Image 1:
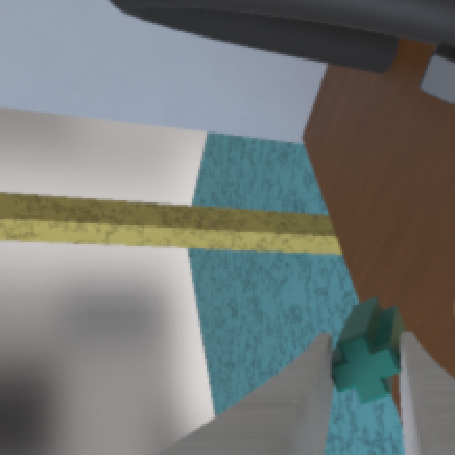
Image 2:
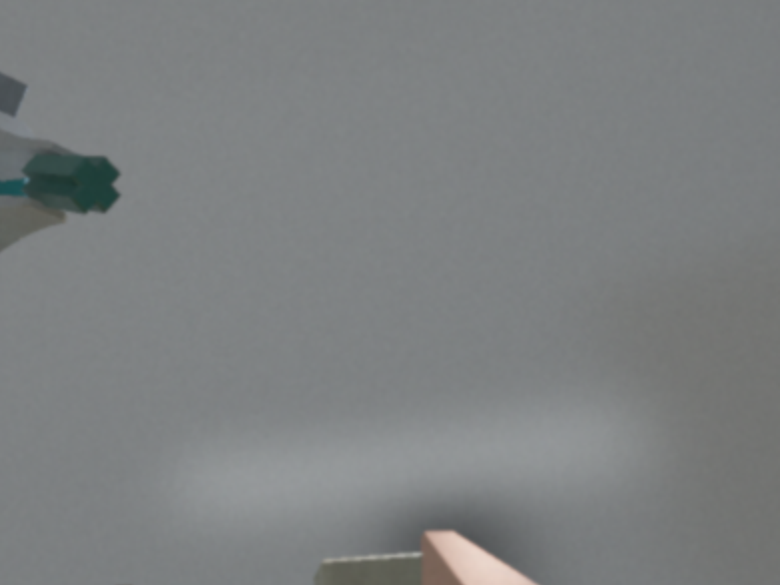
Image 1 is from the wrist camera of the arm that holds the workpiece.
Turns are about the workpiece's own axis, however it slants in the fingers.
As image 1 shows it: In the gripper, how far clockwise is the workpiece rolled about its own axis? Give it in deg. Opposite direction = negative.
-22
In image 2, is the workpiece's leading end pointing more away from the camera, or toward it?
Toward
